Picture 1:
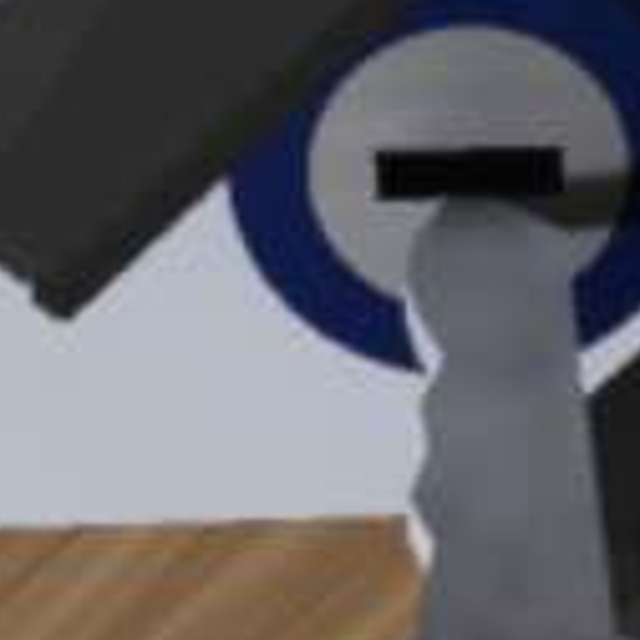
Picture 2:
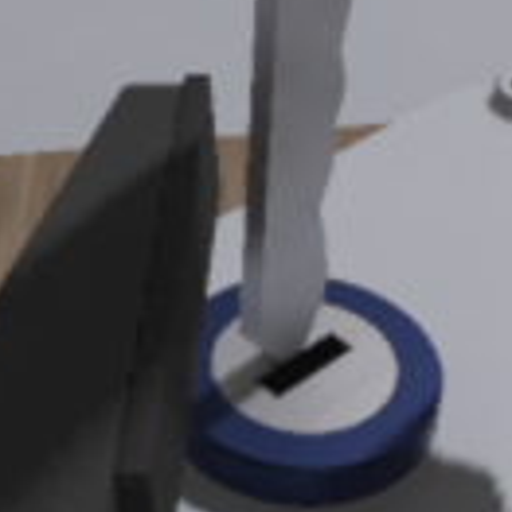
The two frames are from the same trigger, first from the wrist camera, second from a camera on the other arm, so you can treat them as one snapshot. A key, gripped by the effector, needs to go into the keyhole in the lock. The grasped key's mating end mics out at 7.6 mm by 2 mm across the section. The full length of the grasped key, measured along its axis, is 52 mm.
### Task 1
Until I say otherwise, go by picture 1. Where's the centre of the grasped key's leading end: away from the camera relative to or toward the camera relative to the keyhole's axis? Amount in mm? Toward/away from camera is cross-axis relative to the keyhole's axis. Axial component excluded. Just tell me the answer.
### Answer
2.2 mm away

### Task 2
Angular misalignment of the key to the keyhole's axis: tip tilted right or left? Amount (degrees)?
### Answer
0°

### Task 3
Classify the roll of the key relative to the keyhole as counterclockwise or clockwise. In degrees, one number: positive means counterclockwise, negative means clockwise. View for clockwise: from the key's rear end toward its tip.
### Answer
0

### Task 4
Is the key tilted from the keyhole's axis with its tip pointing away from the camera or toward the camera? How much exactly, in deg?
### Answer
2° toward
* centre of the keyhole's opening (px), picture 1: (469, 172)
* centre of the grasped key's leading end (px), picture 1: (471, 220)
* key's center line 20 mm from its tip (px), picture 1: (493, 474)
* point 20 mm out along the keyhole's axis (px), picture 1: (486, 409)
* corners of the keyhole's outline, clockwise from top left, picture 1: (373, 149), (563, 144), (563, 196), (375, 201)
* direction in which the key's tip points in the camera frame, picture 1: [-0.07, -0.60, 0.79]
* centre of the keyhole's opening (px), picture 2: (304, 364)
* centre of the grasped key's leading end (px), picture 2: (284, 347)
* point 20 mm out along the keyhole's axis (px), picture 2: (330, 152)
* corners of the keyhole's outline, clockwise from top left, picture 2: (253, 381), (331, 331), (354, 348), (277, 399)
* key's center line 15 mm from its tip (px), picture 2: (295, 188)
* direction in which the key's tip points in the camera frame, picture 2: [-0.09, 0.82, 0.56]
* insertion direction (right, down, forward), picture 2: [-0.12, 0.81, 0.57]
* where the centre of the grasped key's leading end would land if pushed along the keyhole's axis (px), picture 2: (284, 349)
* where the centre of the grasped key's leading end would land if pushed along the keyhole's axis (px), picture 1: (470, 217)

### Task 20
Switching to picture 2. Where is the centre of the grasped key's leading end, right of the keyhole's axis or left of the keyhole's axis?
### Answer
left

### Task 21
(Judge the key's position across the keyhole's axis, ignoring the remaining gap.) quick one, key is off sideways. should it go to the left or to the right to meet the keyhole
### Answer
to the right
